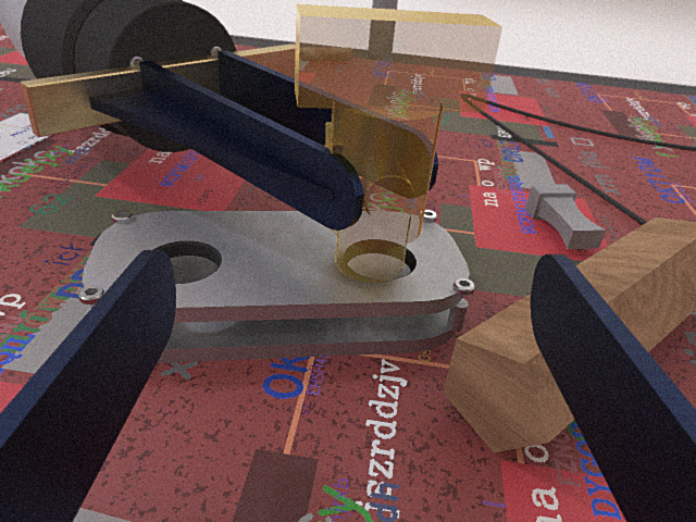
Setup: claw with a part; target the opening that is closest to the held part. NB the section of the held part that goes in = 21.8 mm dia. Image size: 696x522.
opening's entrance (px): (380, 258)
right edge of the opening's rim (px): (414, 262)
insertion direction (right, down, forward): [-0.08, 0.83, 0.56]
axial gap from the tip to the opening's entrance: 0.2 mm
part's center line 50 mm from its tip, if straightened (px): (386, 108)
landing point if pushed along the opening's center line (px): (368, 263)
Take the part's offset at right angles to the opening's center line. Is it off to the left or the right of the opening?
left
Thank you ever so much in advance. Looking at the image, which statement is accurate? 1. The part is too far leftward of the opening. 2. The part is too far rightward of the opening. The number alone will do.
1
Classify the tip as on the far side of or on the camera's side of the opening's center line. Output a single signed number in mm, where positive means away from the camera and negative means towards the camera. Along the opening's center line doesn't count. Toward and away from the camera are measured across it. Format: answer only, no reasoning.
-4.0
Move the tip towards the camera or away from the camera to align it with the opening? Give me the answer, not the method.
away
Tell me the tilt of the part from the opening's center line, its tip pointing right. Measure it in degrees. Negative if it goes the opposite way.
0
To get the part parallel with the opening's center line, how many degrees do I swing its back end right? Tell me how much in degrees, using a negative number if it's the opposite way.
0
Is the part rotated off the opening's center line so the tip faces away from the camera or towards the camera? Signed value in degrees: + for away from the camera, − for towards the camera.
0
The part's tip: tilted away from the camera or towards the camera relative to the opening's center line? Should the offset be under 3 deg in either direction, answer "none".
none
